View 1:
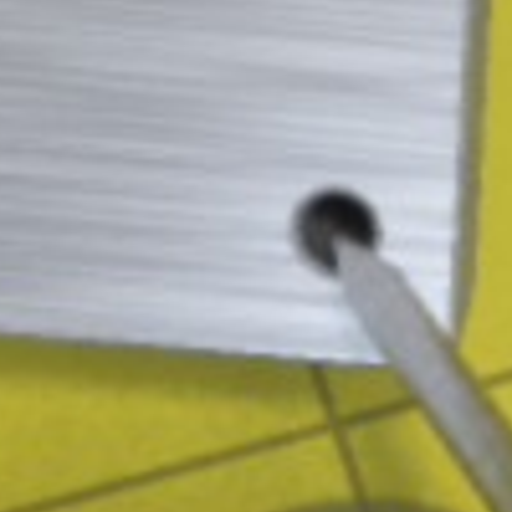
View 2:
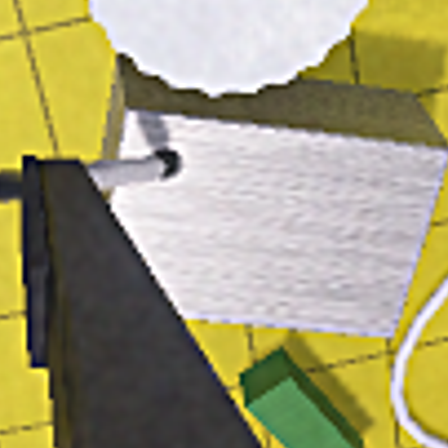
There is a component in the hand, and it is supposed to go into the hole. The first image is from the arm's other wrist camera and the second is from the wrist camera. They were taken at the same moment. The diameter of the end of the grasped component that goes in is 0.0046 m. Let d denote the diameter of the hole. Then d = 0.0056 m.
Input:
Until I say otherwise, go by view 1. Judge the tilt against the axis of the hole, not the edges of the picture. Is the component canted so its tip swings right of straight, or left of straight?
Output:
Left
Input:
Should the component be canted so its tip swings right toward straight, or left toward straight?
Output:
Right
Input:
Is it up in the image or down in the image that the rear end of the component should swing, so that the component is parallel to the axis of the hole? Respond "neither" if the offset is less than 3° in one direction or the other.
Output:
Up
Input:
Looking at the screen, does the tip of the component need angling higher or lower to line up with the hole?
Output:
Lower
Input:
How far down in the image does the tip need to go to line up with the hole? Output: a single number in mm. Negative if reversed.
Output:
0.0
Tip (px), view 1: (337, 237)
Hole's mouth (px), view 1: (335, 233)
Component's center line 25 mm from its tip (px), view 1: (479, 437)
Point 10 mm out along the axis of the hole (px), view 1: (320, 266)
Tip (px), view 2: (164, 167)
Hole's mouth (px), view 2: (165, 164)
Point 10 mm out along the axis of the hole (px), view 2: (170, 189)
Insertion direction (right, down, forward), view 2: [0.05, -0.45, 0.89]
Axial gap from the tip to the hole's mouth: 1.2 mm
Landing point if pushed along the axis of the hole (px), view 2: (164, 164)
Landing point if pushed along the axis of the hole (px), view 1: (339, 233)
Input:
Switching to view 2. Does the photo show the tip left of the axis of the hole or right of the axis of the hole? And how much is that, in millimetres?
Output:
Left, 0.3 mm
